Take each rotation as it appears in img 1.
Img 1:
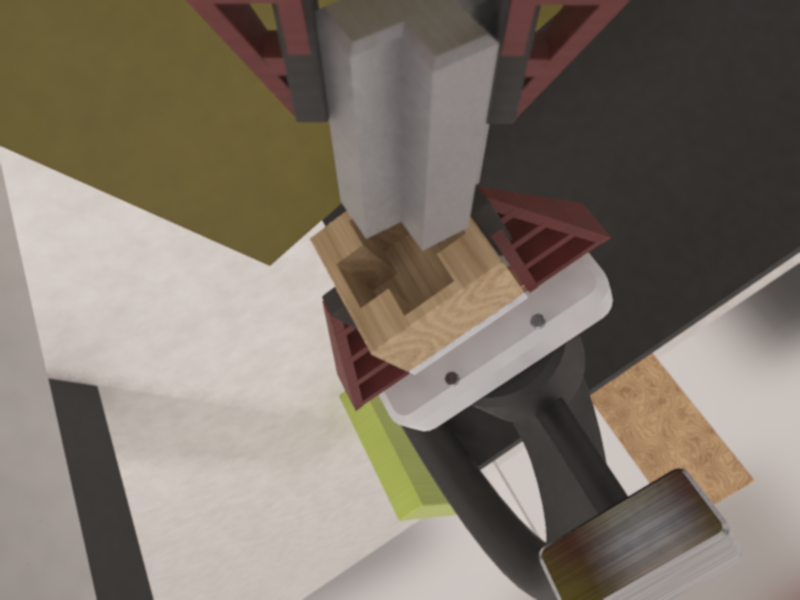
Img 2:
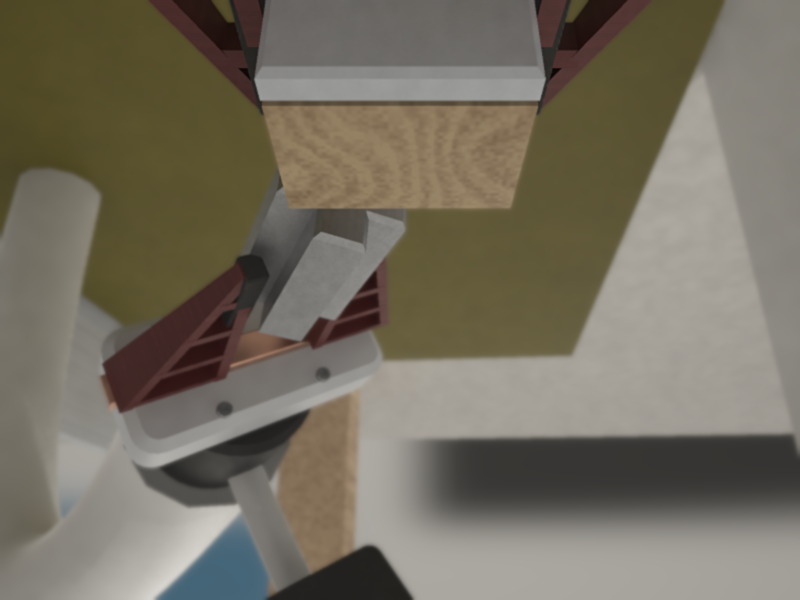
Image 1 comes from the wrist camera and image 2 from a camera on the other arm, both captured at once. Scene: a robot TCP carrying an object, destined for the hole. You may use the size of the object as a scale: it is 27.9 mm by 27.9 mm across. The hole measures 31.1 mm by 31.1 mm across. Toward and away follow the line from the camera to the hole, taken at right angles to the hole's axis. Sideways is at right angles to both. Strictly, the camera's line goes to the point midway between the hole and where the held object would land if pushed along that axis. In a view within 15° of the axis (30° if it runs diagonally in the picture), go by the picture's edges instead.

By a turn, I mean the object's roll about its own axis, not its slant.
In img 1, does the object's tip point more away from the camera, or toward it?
away

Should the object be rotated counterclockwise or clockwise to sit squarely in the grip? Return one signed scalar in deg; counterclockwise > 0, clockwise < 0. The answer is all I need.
-31.4

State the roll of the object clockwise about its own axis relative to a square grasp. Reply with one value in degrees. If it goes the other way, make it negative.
-31.4
